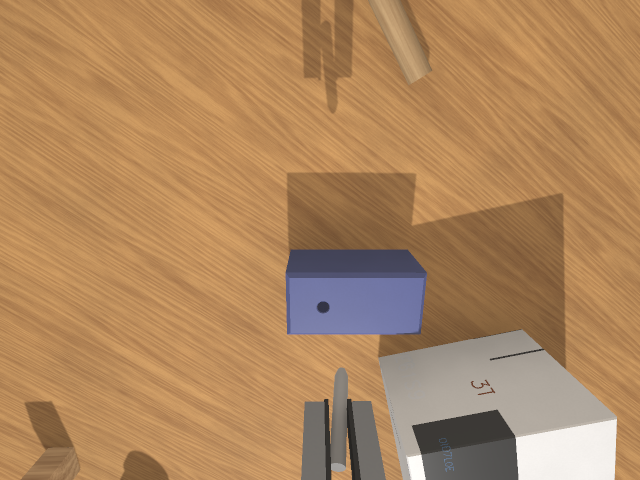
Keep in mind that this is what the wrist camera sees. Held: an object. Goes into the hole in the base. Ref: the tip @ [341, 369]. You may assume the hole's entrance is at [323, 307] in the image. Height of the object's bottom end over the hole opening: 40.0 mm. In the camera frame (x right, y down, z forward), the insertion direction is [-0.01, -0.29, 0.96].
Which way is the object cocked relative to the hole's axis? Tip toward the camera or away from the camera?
Toward

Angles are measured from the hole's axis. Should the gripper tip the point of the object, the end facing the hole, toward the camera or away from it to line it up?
Away from it

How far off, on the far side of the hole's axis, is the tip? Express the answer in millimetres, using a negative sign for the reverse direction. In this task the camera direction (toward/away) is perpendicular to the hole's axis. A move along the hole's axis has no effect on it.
5

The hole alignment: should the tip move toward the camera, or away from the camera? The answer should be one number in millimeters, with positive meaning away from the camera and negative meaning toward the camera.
-5

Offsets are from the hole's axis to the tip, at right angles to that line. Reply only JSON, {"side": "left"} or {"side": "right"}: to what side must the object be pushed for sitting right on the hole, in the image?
{"side": "left"}

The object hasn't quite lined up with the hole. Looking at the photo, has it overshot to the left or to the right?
It has overshot to the right.

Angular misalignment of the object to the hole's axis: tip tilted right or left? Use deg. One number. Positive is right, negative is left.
7

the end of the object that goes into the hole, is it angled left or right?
right
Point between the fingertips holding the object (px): [337, 408]
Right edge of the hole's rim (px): [329, 306]
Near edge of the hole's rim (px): [322, 301]
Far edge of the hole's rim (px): [323, 312]
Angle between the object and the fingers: 13°
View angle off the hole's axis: 28°
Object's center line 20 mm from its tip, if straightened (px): [346, 411]
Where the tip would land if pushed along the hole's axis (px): [335, 316]
